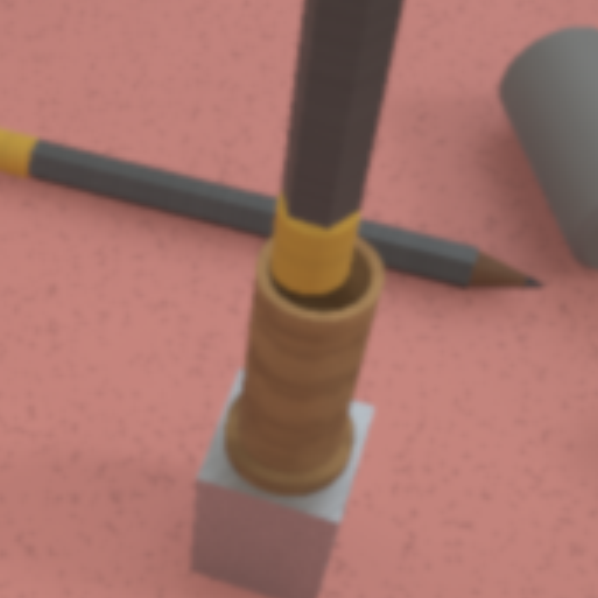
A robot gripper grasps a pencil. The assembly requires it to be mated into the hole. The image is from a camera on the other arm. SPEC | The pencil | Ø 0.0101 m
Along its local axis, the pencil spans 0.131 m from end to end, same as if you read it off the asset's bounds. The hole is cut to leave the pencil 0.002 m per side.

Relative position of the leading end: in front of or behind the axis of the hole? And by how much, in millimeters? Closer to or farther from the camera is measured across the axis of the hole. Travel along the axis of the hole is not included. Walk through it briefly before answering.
Leading end at [308, 268], hole at [319, 271]
Gap along the axis ≈ 6.0 mm
Pushed straight in, it lands at [303, 298]
Its miss has a component of 29.5 px toward the viewer
Scale that way ≈ 5.58 px/mm
Offset = 29.5 / 5.58 = 5.3 mm
So: In front, 5.3 mm
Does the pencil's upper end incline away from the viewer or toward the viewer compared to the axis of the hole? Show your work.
Leading end at [308, 268]
30 mm back along its center line: [337, 91]
If it were straight, that would be at [341, 84]
The difference has a component of 7.2 px toward the viewer
At about 6.08 px/mm, that's 7.2 / 6.08 = 1.2 mm
Its upper end leans asin(1.2 / 30) = 2° that way, so its leading end points away from the viewer
So: Toward
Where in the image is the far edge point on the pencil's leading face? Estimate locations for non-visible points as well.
[313, 245]
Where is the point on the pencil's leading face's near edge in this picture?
[304, 292]
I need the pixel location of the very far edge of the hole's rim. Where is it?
[326, 234]
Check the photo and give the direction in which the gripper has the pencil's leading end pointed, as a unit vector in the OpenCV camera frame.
[0.05, 0.55, 0.83]
